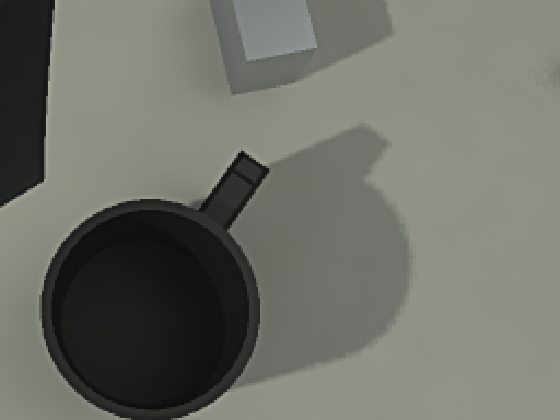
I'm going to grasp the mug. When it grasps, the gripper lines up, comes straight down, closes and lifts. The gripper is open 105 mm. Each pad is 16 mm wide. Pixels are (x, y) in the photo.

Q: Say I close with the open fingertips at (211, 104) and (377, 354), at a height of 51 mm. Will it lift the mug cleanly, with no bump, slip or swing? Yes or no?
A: Yes
